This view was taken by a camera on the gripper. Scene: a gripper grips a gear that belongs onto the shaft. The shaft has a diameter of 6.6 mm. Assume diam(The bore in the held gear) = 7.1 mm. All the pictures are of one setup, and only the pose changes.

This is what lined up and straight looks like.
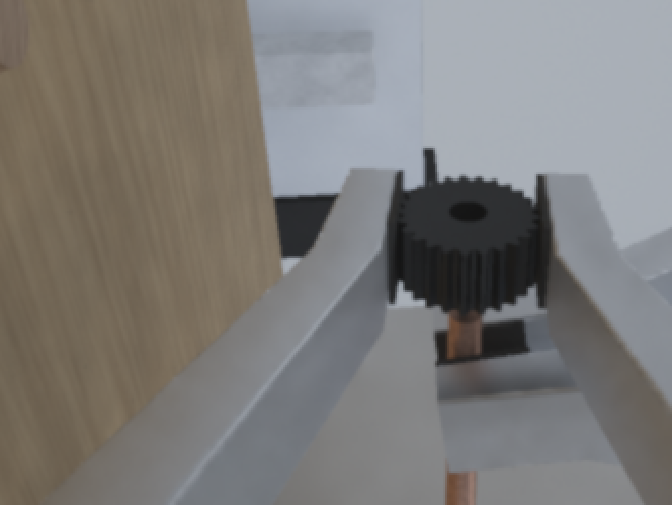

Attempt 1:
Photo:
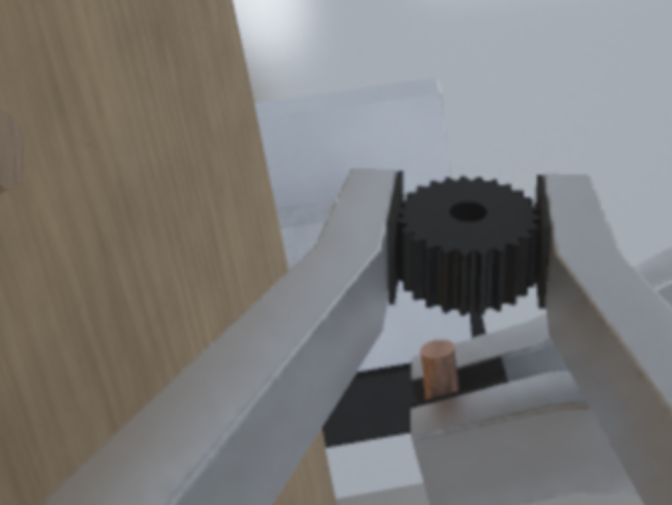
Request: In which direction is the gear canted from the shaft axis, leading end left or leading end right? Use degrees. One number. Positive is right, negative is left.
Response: -6
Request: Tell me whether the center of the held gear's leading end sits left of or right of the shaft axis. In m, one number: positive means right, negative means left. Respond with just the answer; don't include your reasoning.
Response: 0.007
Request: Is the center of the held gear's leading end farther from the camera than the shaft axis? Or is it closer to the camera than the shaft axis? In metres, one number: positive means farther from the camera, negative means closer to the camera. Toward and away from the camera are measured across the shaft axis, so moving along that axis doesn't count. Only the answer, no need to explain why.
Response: 0.000
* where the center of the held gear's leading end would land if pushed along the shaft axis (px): (474, 341)

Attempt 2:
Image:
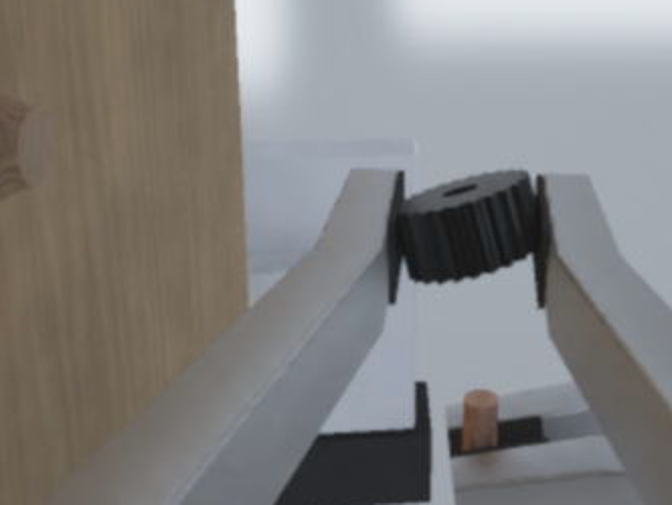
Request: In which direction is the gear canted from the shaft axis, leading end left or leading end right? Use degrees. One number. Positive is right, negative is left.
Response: 16
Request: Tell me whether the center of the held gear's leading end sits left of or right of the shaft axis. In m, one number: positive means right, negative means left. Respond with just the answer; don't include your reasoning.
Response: -0.001
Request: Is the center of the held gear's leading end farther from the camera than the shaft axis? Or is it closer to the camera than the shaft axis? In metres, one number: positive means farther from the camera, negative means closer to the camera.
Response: 0.001
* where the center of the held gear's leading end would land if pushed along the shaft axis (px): (473, 395)

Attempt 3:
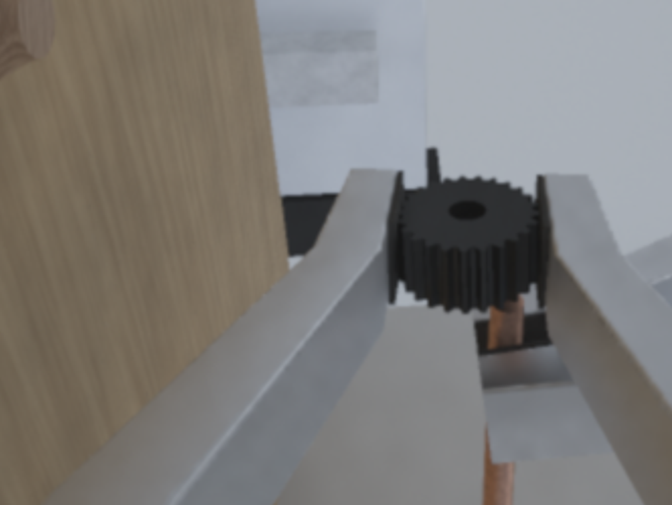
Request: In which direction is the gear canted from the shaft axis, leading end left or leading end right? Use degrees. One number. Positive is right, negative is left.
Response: 3
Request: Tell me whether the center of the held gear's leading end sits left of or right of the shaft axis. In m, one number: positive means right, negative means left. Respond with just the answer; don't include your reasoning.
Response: -0.008
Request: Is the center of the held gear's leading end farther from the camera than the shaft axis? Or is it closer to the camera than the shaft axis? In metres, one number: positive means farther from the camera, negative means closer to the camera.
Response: 0.000
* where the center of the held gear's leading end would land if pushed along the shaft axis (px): (468, 299)

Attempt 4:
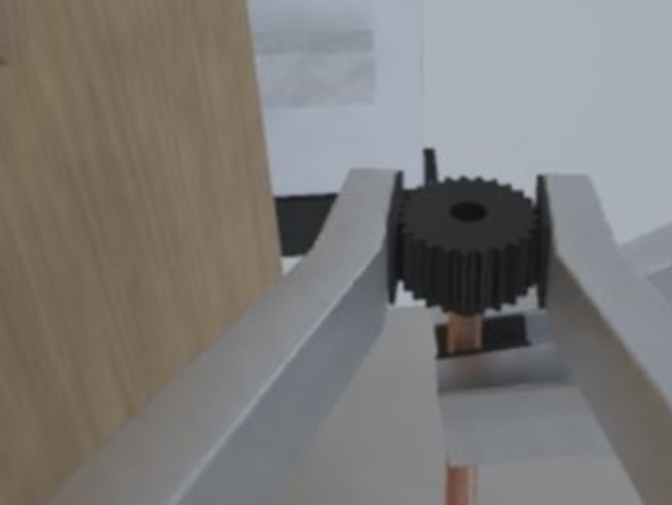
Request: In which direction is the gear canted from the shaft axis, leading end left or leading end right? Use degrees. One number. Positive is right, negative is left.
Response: 0
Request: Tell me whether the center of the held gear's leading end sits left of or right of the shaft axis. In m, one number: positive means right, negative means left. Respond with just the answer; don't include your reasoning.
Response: 0.000
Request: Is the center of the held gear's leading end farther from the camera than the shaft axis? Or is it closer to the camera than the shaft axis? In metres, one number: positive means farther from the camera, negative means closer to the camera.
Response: 0.000
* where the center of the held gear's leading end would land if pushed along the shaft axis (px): (465, 305)

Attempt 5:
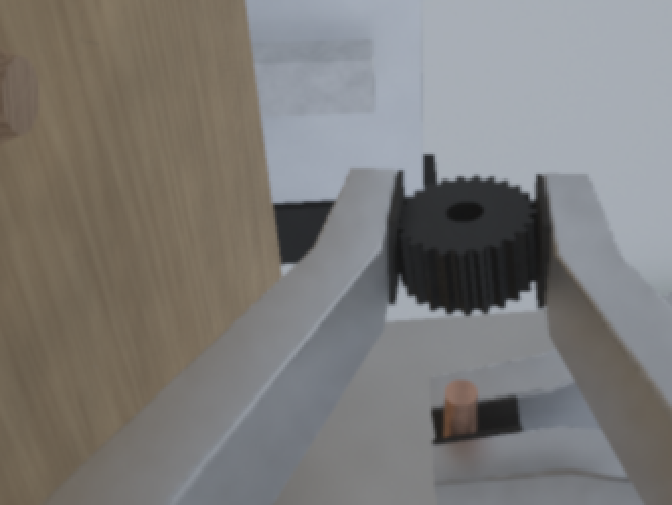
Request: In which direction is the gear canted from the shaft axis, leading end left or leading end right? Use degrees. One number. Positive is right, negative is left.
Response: 6
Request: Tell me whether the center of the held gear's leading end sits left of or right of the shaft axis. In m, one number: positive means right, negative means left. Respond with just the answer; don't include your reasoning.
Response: 0.001
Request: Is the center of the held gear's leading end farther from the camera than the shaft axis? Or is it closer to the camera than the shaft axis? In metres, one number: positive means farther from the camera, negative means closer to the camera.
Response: 0.000
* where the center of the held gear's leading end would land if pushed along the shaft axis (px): (467, 392)

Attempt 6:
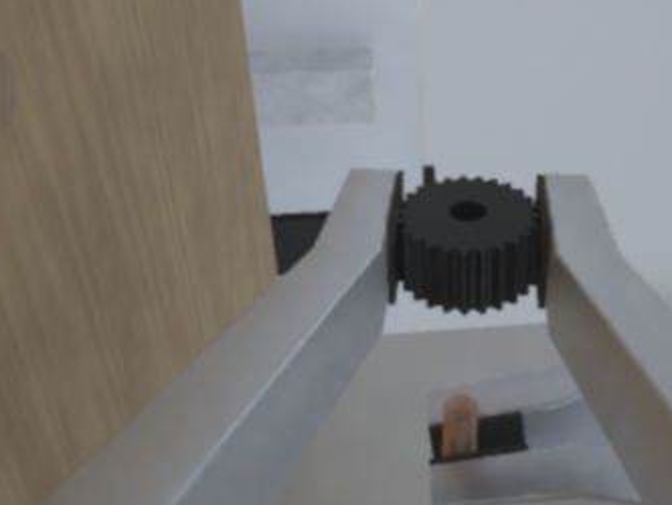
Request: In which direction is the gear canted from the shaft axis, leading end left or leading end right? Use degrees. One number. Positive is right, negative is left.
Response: 1
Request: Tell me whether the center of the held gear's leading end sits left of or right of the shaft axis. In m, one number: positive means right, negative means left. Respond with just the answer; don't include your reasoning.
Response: 0.001
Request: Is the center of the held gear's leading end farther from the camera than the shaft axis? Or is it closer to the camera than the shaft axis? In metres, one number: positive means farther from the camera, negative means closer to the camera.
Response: 0.011
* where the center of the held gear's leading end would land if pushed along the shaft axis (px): (465, 367)

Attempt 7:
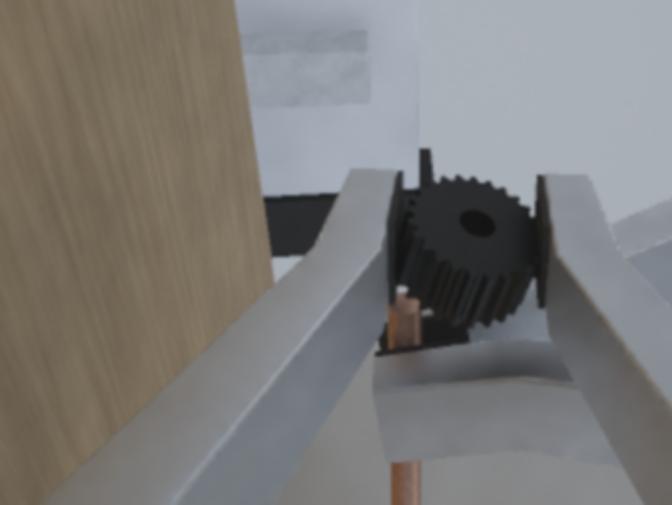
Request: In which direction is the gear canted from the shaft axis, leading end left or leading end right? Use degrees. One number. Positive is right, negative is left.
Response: -14
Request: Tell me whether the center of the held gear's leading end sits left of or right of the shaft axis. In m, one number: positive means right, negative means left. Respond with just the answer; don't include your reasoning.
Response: 0.011
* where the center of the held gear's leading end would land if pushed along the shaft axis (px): (458, 303)
